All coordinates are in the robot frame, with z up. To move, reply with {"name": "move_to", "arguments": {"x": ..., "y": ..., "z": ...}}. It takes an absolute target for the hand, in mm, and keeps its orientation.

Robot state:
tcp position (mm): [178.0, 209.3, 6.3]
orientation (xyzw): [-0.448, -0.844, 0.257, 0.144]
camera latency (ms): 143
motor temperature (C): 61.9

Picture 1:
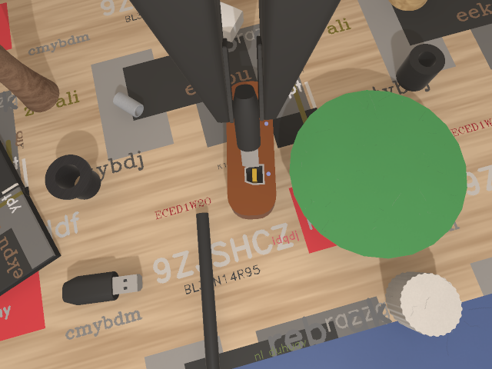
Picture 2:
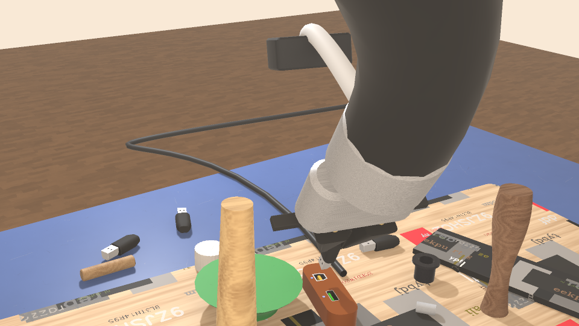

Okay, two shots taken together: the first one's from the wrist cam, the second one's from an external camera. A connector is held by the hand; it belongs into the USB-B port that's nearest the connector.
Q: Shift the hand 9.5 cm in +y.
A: {"name": "move_to", "arguments": {"x": 178.0, "y": 304.3, "z": 6.3}}
